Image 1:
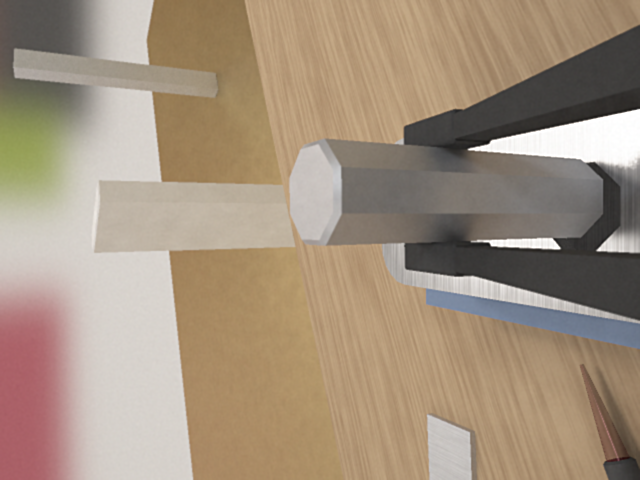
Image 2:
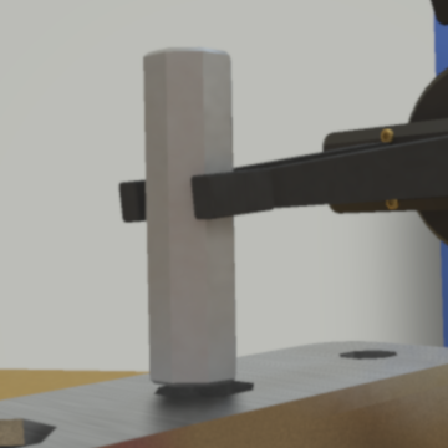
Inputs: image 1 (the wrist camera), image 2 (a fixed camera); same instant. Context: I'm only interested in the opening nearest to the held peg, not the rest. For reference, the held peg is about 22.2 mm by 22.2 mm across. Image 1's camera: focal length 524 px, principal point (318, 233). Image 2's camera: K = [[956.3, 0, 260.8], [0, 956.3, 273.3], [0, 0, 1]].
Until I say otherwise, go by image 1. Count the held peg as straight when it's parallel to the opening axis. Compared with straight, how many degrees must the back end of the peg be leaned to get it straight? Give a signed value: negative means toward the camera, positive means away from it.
+2°

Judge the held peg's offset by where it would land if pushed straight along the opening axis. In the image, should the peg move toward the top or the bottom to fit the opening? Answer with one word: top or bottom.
bottom

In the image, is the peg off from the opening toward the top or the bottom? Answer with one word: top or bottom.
top

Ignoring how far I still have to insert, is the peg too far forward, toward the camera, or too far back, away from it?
It's too far back.
